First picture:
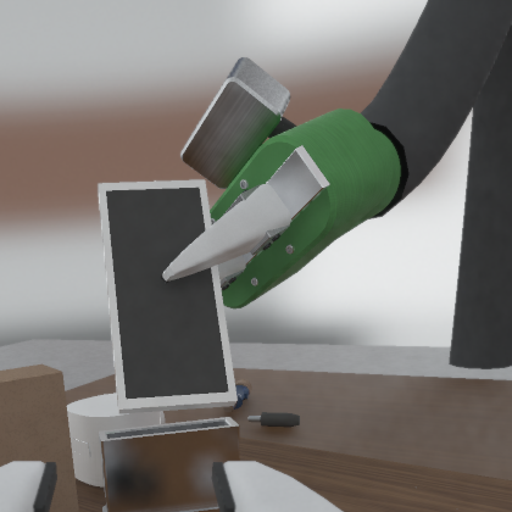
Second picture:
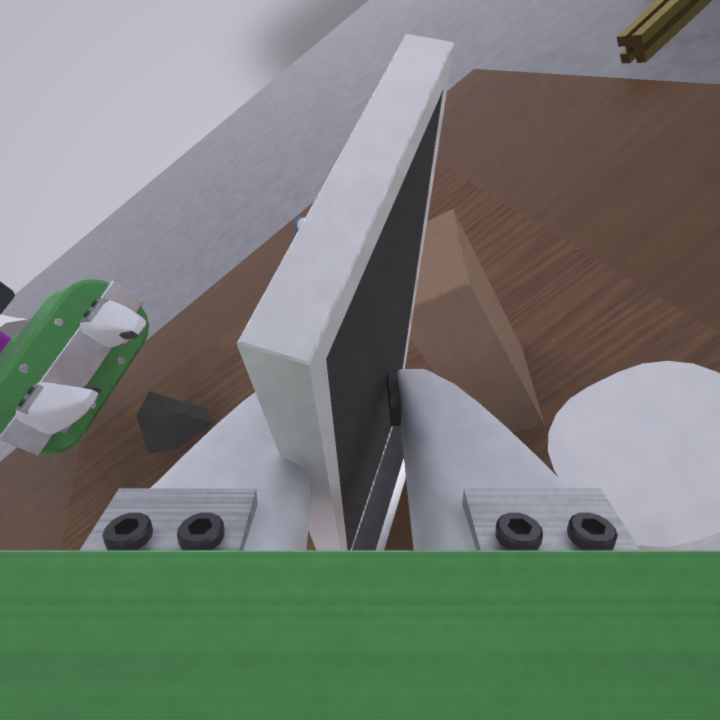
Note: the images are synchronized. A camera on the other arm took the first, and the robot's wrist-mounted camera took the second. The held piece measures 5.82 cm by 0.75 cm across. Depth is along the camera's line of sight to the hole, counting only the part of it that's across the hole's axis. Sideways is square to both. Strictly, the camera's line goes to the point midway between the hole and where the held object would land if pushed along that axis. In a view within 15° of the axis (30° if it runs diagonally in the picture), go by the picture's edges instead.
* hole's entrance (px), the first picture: (167, 428)
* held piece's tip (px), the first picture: (177, 407)
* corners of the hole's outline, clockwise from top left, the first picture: (106, 432), (224, 419), (230, 424), (108, 438)
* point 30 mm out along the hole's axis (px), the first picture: (164, 368)
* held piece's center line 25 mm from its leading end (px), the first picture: (172, 360)
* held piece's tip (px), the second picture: (363, 481)
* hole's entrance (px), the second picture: (383, 479)
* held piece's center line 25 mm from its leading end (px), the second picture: (363, 455)
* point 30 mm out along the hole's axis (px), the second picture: (338, 436)
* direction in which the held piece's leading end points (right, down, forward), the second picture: [0.00, 0.51, 0.86]
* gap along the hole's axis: 10.2 mm
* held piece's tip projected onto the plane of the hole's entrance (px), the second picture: (377, 494)
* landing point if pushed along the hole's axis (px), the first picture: (178, 427)
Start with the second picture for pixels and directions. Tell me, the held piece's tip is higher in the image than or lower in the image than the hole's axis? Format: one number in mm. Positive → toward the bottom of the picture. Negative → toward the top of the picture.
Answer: 4.9
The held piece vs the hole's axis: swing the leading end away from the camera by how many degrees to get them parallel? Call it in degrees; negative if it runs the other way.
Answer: -30
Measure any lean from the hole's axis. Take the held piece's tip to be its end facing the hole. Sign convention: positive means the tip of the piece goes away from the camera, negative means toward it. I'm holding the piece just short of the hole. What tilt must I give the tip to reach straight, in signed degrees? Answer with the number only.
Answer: -30
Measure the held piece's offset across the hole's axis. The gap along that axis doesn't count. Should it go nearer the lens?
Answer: No
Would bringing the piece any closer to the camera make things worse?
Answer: Yes
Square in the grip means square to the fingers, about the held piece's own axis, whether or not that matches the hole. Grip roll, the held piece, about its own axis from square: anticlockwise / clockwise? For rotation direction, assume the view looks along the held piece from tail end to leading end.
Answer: clockwise
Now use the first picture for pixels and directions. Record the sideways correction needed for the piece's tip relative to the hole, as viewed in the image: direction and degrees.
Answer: Left, 3°
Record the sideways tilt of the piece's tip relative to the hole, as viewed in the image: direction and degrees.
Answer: Right, 3°
